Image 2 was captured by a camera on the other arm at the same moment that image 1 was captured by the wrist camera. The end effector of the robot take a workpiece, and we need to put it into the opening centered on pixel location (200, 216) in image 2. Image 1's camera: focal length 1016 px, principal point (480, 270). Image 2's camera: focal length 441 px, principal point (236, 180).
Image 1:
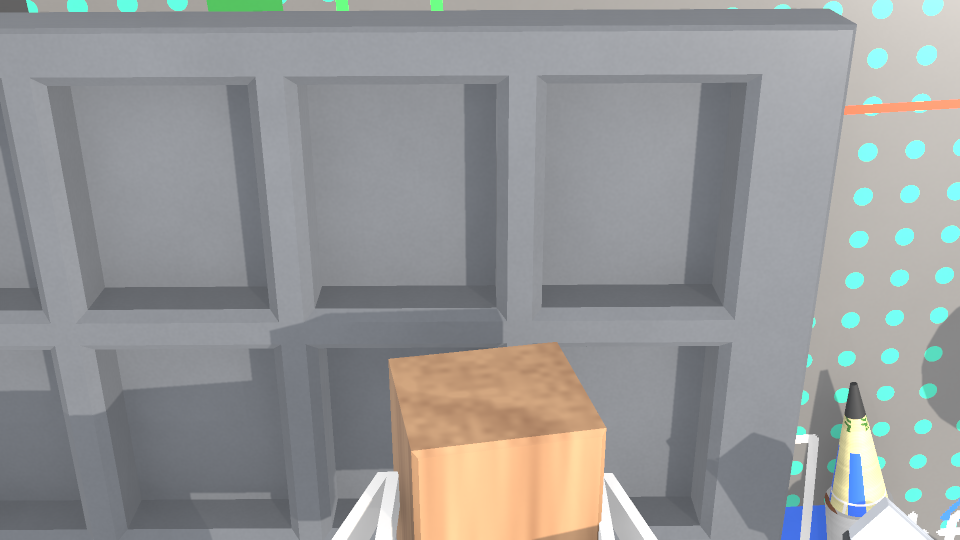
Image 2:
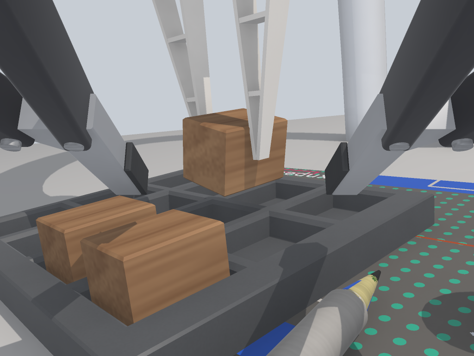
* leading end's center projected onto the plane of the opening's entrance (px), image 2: (237, 213)
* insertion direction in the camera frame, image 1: [-0.01, -0.41, 0.91]
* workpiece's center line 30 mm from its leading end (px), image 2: (235, 119)
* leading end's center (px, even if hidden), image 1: (473, 440)
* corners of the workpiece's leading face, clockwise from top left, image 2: (185, 178), (241, 163), (280, 178), (224, 196)

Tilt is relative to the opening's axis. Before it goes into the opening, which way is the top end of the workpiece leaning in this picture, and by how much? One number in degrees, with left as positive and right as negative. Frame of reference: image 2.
-7°
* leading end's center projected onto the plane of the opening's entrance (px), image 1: (473, 390)
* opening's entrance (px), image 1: (410, 446)
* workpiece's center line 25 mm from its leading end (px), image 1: (503, 524)
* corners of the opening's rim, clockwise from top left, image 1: (316, 353), (496, 352), (496, 532), (330, 533)

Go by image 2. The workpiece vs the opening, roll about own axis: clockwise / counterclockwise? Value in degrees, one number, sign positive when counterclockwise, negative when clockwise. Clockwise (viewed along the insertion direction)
0
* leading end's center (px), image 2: (233, 178)
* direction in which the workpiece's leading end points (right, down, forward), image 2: [-0.03, 0.93, 0.36]
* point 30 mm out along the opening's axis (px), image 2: (193, 158)

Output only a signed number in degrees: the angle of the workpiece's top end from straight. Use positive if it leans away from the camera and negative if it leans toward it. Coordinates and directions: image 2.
-9

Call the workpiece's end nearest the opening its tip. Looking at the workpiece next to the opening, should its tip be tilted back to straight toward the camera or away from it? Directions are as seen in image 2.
Its tip should be tilted back toward the camera.
